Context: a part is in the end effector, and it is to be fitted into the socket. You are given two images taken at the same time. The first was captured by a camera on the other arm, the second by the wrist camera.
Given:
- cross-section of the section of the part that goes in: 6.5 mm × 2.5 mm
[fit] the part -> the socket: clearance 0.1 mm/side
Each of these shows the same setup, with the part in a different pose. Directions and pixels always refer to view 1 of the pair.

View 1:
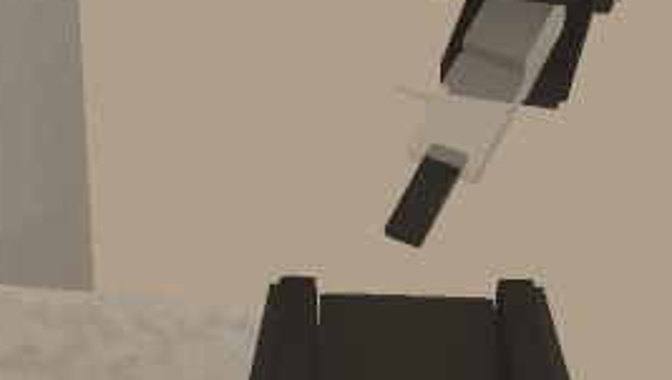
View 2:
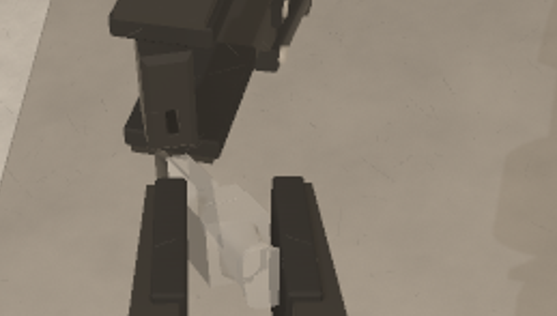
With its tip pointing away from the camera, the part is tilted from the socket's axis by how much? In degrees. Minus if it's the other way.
11

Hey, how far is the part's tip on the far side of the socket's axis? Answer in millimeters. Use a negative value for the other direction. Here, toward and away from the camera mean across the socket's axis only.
4.4

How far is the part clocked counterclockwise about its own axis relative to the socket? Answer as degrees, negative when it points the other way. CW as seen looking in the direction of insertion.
-3
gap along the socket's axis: 17.0 mm

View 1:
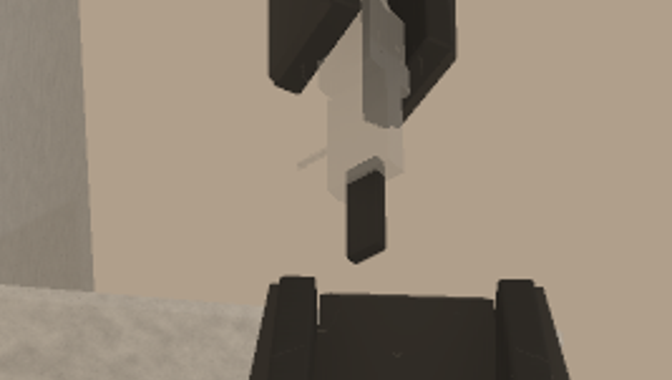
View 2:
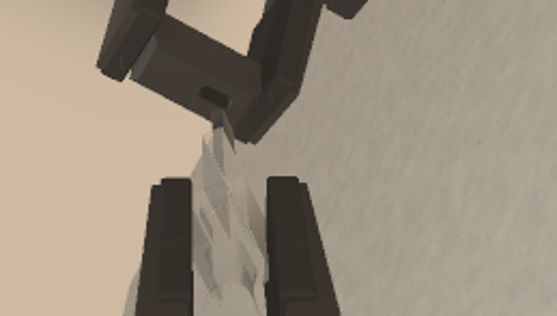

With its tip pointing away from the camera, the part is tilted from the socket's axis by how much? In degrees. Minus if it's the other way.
-1

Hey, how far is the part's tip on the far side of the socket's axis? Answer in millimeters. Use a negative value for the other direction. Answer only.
0.1

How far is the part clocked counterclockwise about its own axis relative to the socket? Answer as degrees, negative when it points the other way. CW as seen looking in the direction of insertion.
-37
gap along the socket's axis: 10.4 mm

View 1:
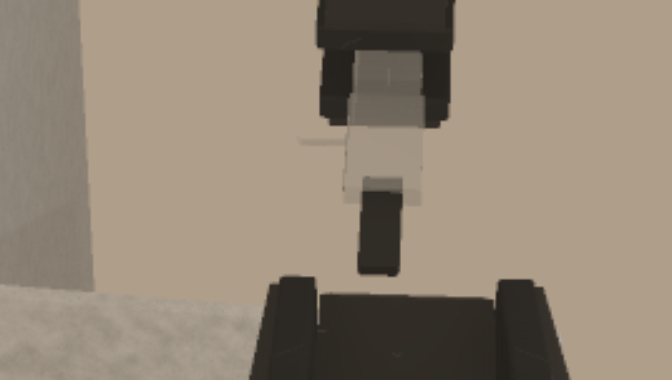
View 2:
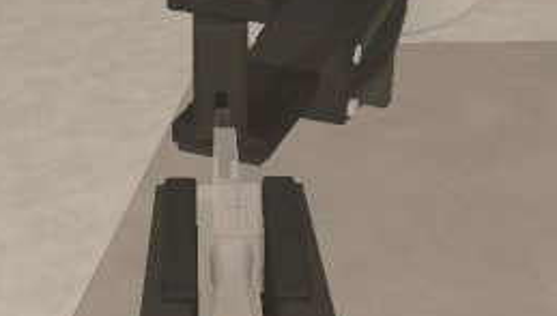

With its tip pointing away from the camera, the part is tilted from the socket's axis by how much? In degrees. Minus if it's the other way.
0

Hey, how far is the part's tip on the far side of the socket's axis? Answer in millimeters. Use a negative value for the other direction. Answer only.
0.0

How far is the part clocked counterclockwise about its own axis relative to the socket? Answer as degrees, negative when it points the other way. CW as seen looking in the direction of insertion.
0
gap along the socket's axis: 7.1 mm

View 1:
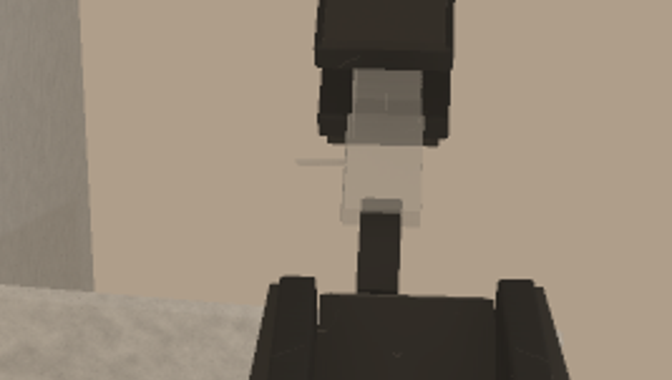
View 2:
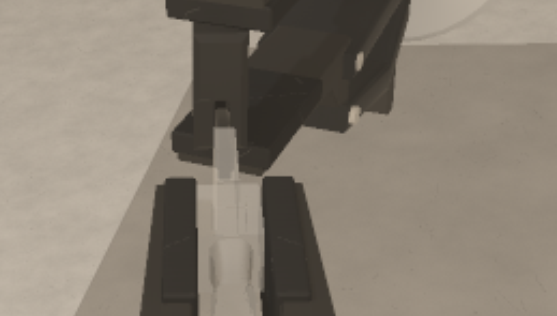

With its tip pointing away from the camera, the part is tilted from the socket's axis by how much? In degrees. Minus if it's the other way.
0

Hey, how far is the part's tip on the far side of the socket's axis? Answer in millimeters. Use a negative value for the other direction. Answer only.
0.0

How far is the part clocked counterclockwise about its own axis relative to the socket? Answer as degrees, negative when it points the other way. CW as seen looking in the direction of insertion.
0
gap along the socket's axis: 2.7 mm
